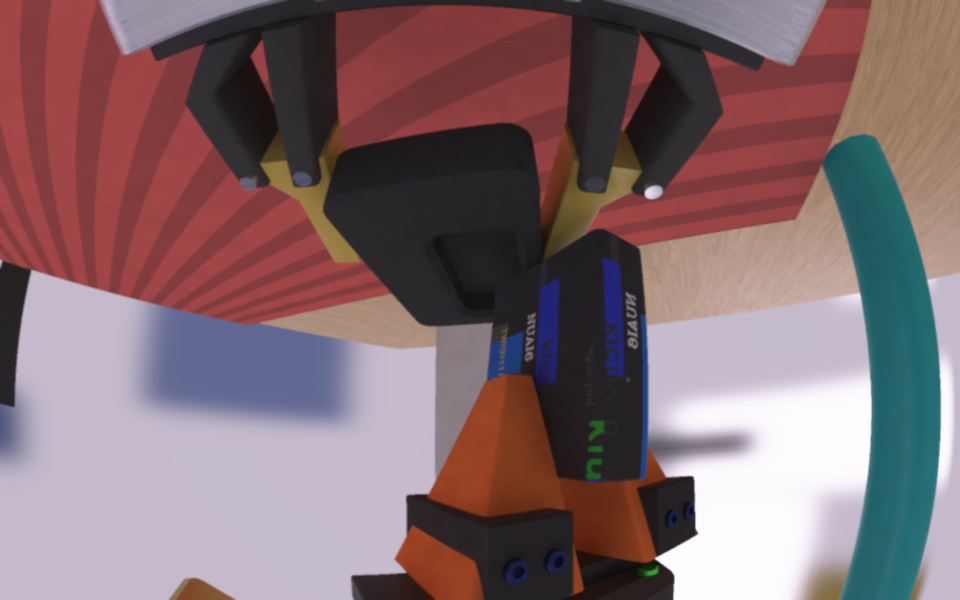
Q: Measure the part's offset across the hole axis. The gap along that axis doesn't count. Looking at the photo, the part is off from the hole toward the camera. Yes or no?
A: Yes
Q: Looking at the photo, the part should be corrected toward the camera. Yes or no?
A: No
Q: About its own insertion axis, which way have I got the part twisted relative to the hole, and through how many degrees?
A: Clockwise, through 37 degrees.
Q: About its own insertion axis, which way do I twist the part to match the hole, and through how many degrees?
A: Counterclockwise, through 37 degrees.
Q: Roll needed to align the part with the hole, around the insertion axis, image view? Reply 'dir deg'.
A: ccw 37
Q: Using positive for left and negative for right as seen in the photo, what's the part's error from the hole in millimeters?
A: -21.7 mm
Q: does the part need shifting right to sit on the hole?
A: no
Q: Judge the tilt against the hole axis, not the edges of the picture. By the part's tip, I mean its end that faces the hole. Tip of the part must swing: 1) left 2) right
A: 1
